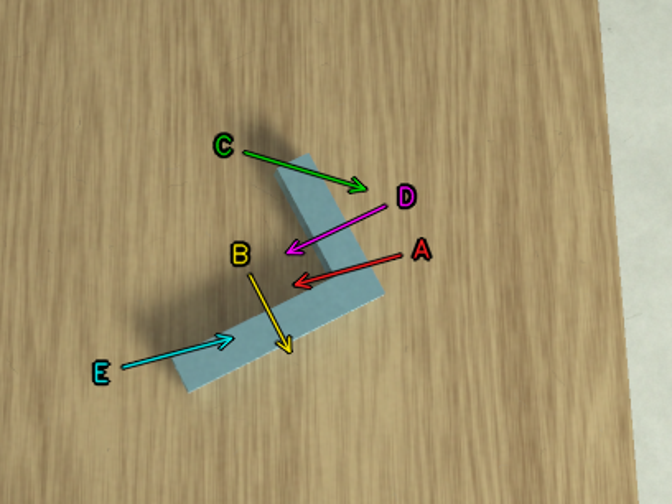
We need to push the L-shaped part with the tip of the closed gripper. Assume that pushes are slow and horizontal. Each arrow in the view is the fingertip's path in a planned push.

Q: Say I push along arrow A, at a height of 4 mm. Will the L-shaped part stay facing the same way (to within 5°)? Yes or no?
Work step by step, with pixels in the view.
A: The push goes from (400, 255) to (295, 284).
In the view, it goes mostly left.
The center of mass is at (293, 286).
The push's line passes through the center of mass.
Pushing left, through the center of mass, slides it with almost no turn.
Answer: Yes
